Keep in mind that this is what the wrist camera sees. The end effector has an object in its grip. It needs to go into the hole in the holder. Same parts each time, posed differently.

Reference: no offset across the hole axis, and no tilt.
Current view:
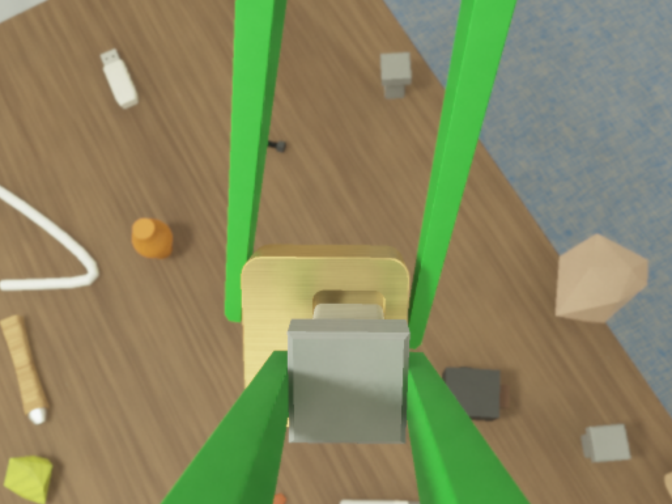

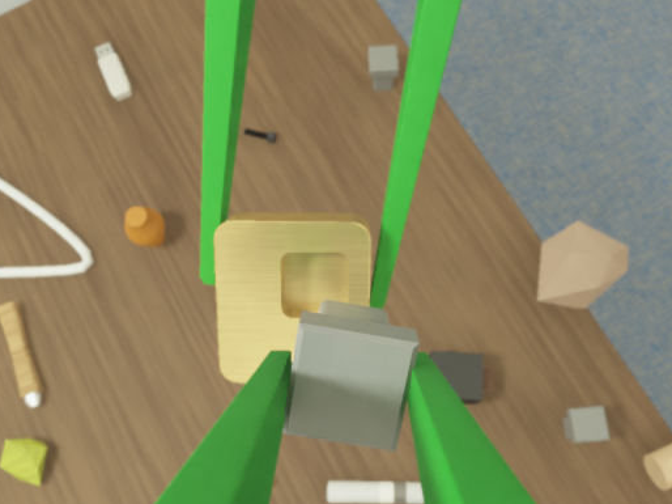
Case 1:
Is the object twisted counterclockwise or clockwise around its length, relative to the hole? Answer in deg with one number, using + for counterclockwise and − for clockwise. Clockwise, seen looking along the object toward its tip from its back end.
-9

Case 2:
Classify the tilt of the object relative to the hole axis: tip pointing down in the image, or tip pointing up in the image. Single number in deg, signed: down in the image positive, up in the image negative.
0

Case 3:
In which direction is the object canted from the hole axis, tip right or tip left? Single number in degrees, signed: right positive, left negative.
0

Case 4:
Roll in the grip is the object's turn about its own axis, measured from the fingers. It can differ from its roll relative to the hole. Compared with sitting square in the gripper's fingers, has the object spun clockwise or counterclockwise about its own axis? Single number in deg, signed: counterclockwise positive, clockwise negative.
-9

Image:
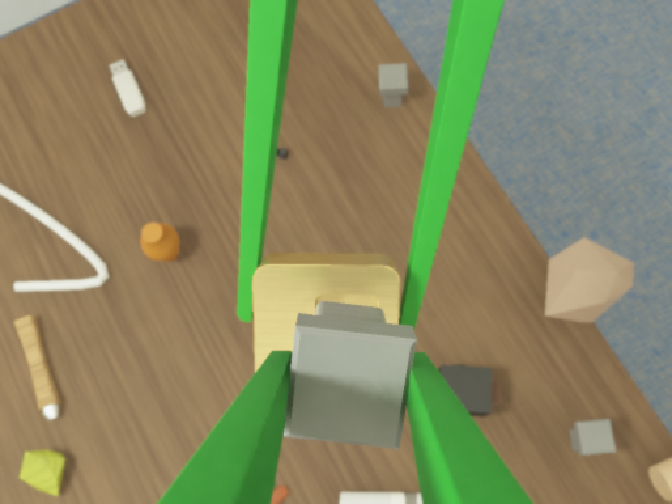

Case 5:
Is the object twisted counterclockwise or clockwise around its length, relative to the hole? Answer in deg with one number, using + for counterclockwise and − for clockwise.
-6

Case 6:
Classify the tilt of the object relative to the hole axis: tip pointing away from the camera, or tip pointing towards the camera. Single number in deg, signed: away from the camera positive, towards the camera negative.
0

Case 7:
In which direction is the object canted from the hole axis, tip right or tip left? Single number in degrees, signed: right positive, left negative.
-1

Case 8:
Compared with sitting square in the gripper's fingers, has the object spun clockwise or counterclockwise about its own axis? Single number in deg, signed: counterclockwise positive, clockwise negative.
-6

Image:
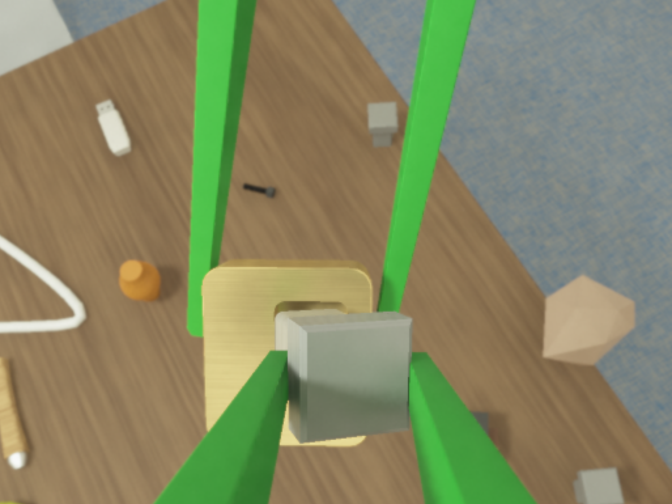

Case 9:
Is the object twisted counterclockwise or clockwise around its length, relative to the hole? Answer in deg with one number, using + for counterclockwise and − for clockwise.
0

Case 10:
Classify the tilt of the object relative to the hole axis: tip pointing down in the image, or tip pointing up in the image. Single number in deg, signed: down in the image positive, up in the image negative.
0

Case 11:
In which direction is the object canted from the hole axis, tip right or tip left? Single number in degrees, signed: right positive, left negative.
-20

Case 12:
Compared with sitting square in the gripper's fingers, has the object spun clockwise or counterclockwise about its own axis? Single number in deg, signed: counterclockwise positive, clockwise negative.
0

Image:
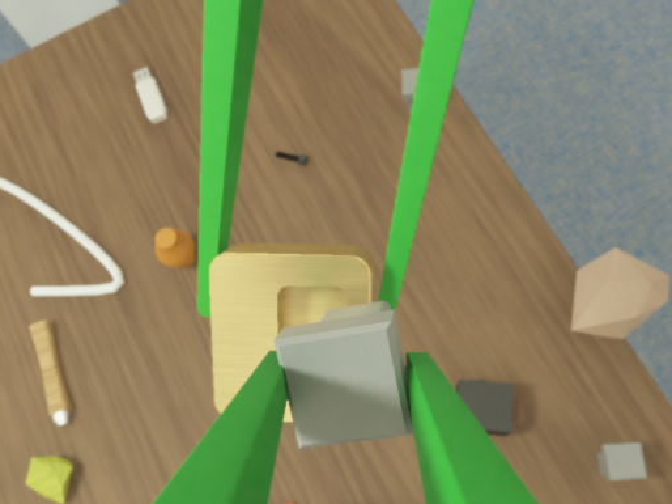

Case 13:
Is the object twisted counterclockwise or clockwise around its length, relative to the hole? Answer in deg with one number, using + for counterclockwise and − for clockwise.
12

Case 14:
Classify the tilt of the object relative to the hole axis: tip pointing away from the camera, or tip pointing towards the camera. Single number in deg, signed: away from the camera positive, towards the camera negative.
-2

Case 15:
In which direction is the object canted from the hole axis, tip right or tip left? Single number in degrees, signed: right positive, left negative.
3

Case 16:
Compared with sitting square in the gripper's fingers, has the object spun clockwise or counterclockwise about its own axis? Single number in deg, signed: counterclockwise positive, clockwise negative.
12

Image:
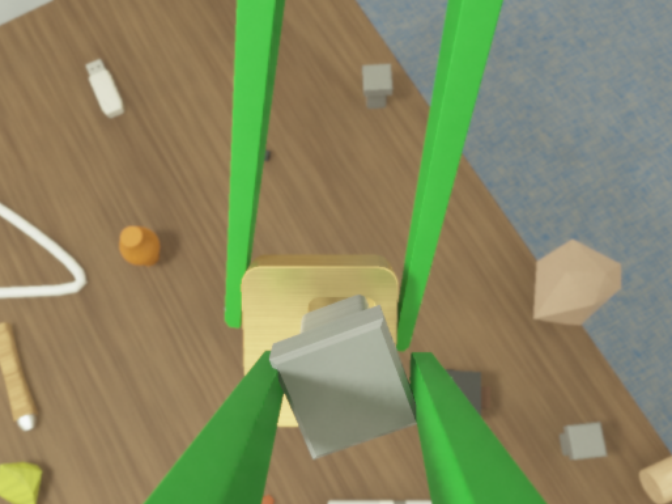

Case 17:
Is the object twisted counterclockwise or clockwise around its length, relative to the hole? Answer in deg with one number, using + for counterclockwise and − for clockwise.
21

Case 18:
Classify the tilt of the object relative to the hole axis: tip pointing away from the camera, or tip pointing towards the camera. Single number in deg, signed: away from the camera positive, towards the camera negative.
-2

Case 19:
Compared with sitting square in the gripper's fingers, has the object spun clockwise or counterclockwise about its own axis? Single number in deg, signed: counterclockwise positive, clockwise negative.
21

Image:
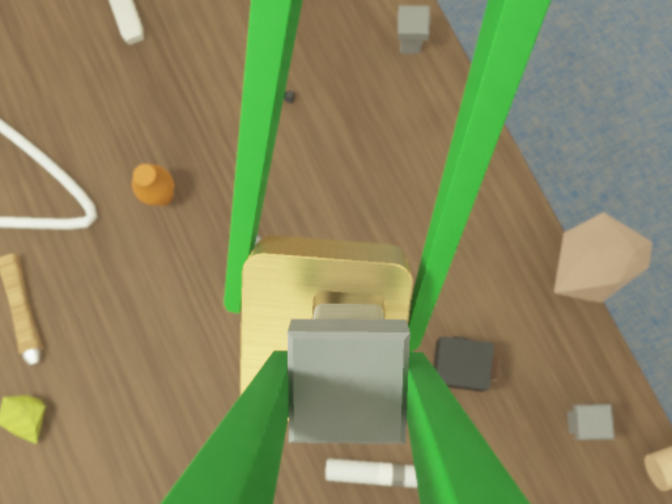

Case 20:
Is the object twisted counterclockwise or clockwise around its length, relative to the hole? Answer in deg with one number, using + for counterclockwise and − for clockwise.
4

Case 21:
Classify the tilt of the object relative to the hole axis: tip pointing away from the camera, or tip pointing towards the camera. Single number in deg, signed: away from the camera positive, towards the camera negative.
5

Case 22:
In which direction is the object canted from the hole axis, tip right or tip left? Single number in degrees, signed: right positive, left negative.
-1

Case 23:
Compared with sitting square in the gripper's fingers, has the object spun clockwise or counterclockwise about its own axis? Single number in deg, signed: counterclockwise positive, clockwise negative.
0

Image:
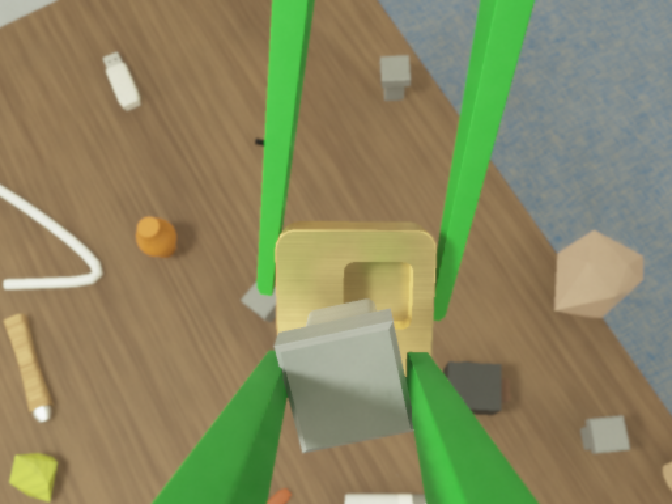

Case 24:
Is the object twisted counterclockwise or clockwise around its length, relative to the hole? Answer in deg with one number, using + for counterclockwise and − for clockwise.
13

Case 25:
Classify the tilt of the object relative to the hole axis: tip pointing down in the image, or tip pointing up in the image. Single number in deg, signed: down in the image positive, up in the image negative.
-1

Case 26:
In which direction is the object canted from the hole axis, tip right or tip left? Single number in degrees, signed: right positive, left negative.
1

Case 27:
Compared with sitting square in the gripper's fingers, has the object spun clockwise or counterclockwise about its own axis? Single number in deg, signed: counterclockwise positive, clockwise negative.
13
